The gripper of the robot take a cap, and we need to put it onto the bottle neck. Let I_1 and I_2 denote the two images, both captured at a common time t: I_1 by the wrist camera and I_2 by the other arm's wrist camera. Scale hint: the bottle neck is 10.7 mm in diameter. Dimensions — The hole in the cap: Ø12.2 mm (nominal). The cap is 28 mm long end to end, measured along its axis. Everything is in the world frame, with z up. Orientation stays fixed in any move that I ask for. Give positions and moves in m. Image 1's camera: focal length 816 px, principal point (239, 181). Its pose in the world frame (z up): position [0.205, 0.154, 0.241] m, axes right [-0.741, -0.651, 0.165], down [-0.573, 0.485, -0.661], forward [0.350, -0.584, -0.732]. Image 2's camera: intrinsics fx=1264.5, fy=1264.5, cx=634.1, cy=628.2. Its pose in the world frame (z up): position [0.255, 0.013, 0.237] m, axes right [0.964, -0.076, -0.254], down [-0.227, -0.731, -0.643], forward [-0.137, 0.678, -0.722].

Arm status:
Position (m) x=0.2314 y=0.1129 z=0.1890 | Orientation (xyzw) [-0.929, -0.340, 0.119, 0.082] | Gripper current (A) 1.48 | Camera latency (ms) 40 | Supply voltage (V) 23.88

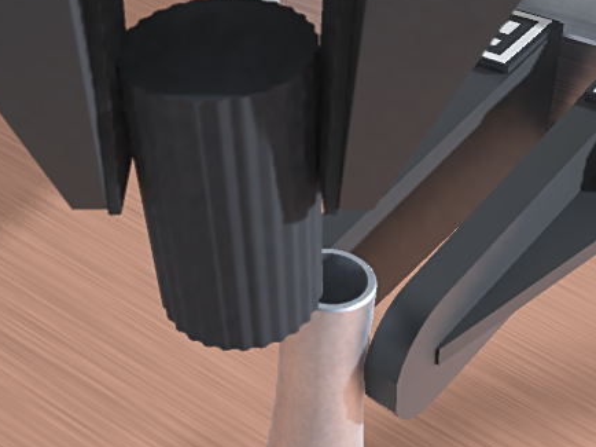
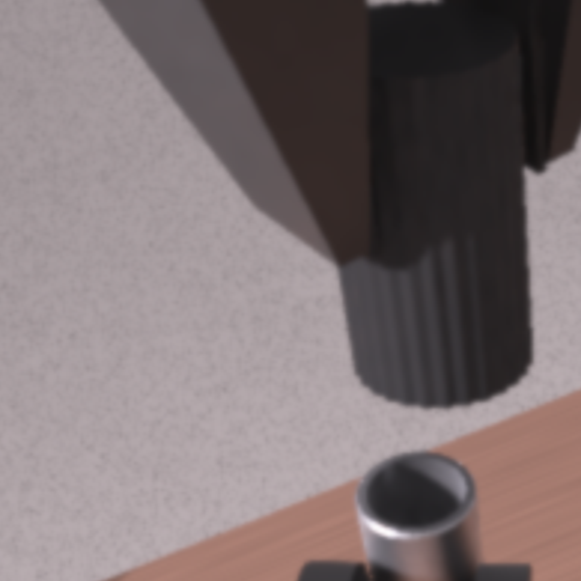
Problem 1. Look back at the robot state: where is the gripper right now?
x=0.2314 y=0.1129 z=0.1890
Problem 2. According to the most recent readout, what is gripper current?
1.48 A
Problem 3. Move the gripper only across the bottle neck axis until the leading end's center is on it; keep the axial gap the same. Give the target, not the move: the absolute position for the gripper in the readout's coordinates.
x=0.2286 y=0.1010 z=0.1889
